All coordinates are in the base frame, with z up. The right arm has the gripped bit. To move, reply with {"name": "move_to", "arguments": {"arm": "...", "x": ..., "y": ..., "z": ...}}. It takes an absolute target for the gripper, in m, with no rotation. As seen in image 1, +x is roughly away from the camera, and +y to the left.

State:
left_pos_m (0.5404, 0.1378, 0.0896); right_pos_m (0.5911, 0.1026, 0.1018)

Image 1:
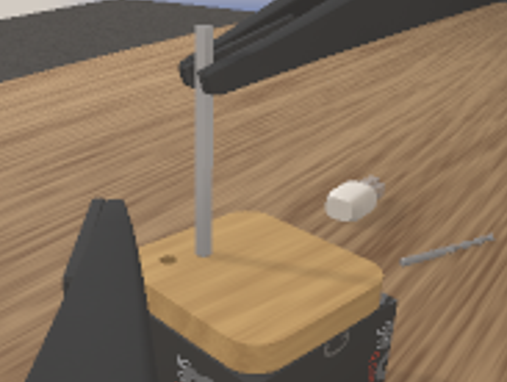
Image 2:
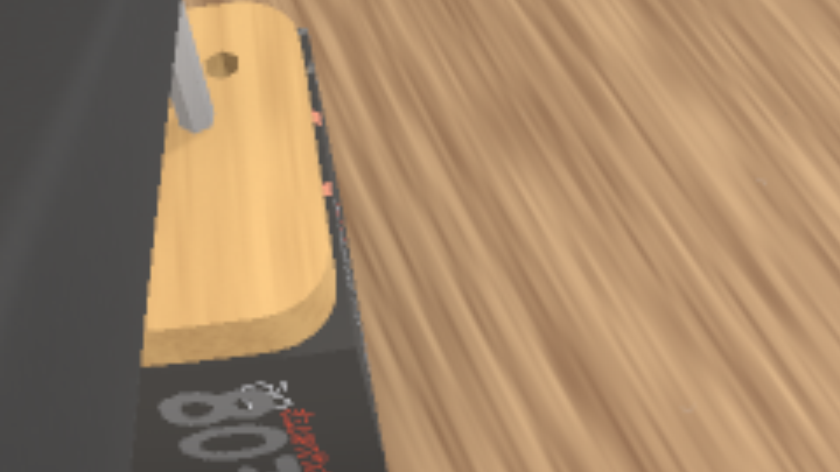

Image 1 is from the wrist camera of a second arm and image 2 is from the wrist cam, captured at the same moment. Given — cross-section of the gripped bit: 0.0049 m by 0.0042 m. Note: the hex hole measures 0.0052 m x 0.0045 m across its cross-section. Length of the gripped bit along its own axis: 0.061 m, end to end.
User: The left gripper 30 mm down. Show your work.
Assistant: Now at (0.5404, 0.1378, 0.0896)
Move by (0.0000, 0.0000, -0.0300)
x: 0.5404 + 0.0000 = 0.5404
y: 0.1378 + 0.0000 = 0.1378
z: 0.0896 - 0.0300 = 0.0596
Answer: {"name": "move_to", "arguments": {"arm": "left", "x": 0.5404, "y": 0.1378, "z": 0.0596}}
